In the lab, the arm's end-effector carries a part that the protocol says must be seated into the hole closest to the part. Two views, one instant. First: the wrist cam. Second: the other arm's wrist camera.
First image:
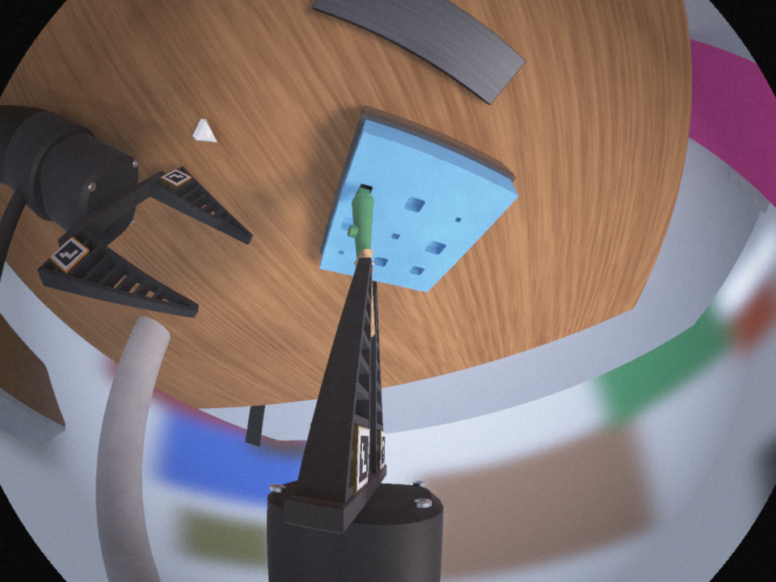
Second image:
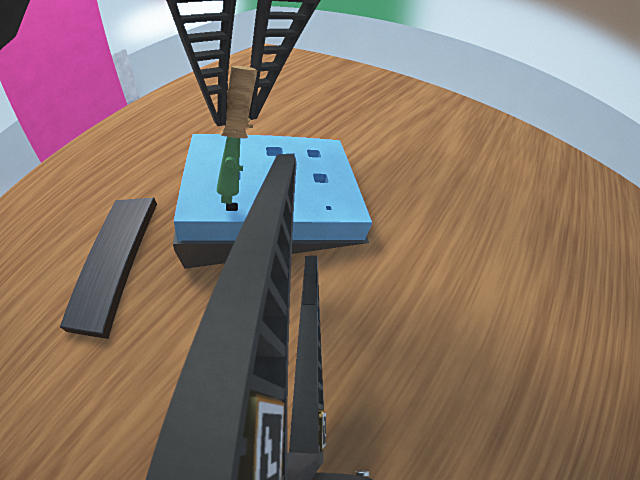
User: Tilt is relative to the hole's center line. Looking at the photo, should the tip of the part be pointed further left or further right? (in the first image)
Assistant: It should be pointed further right.
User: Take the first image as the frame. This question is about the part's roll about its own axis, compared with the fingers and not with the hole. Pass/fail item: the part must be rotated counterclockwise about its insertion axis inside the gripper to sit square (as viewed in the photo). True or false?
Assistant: True
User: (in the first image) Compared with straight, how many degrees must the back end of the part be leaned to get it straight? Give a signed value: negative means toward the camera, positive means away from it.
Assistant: -6°
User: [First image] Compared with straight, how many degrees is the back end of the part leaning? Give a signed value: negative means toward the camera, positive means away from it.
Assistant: +6°
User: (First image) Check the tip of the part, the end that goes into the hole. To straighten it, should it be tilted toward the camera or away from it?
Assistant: Away from it
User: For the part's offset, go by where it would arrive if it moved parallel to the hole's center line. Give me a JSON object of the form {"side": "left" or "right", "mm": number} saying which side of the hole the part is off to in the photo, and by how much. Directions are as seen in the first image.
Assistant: {"side": "left", "mm": 1.3}
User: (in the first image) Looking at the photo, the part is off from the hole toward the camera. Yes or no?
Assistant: Yes
